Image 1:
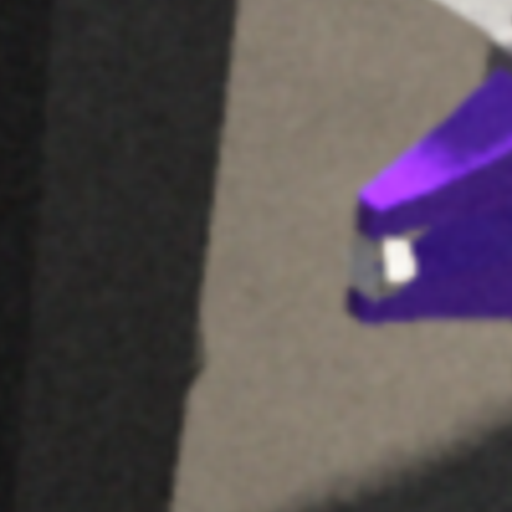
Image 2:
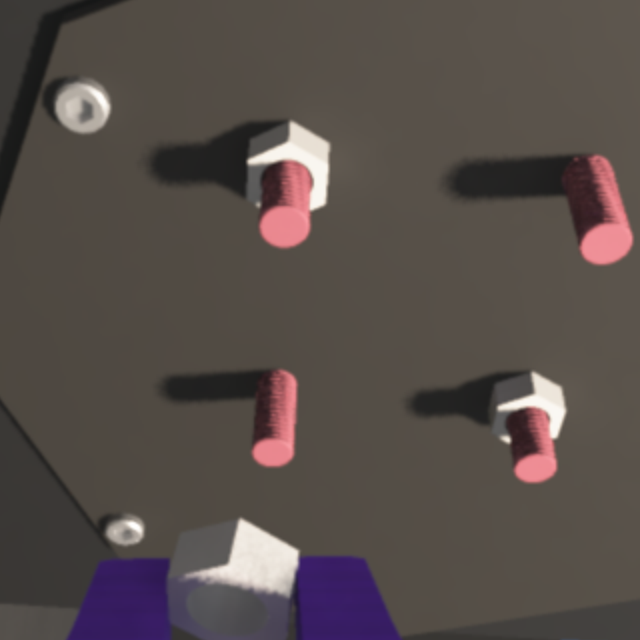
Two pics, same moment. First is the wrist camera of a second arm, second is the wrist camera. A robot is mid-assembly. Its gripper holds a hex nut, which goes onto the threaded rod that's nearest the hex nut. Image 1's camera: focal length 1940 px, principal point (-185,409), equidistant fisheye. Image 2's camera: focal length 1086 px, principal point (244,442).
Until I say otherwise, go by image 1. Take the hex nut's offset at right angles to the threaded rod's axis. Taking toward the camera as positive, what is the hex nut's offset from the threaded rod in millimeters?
0.8 mm
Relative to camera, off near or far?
Near
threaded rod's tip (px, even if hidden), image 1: (93,339)
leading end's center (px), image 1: (365,263)
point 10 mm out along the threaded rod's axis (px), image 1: (150,319)
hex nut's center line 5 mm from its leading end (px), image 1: (388,259)
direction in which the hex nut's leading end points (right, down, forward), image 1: [-0.88, 0.18, -0.45]
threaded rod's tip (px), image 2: (283,227)
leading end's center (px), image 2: (239,561)
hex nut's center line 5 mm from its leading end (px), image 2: (227,609)
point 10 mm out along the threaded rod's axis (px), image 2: (279,281)
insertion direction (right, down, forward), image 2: [0.07, -0.72, 0.69]
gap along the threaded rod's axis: 50.4 mm
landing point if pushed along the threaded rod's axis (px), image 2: (270,207)
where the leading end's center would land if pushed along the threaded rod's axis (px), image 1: (104,359)
